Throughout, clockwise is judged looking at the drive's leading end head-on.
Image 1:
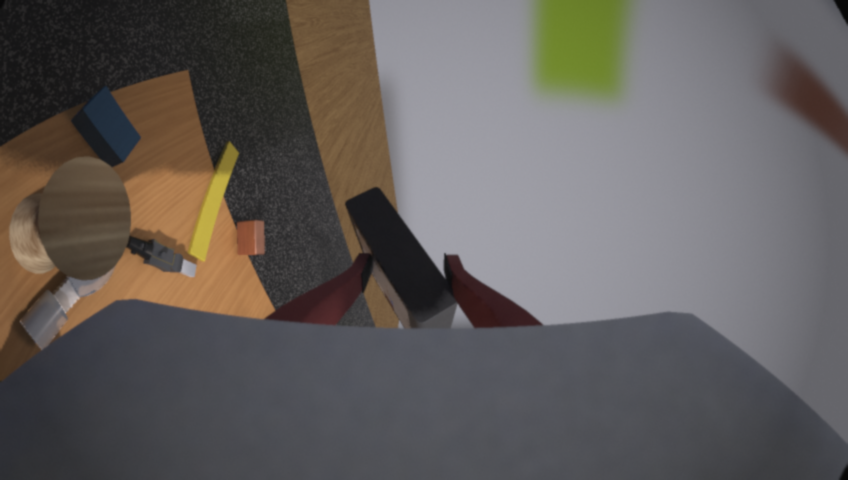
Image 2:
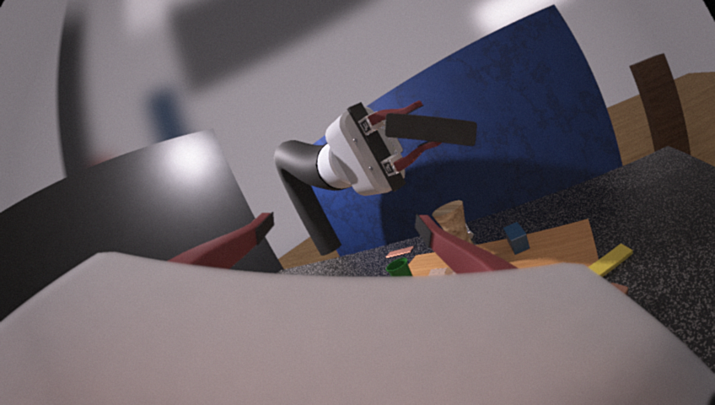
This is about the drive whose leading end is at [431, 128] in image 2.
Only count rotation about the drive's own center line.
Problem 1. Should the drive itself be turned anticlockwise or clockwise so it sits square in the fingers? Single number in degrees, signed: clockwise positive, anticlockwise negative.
-32
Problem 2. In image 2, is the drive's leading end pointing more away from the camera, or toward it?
toward
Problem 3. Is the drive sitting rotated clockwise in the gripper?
yes
